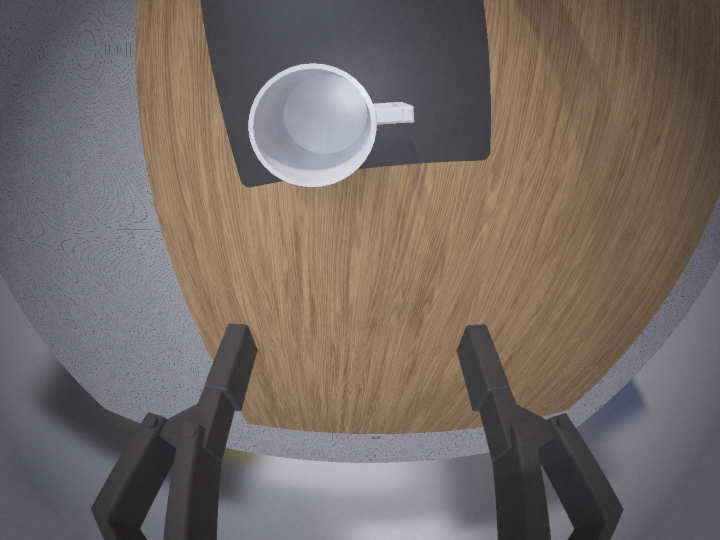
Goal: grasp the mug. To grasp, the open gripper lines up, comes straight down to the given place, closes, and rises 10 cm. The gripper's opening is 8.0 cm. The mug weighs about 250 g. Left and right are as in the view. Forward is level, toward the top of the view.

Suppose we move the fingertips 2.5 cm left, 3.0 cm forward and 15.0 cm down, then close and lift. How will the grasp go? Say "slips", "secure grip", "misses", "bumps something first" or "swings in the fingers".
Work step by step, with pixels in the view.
Open fingertips: (274, 158) and (377, 155)
Their height above the table: 7.1 cm
Way in: a finger hits the mug at (262, 155).
Answer: bumps something first
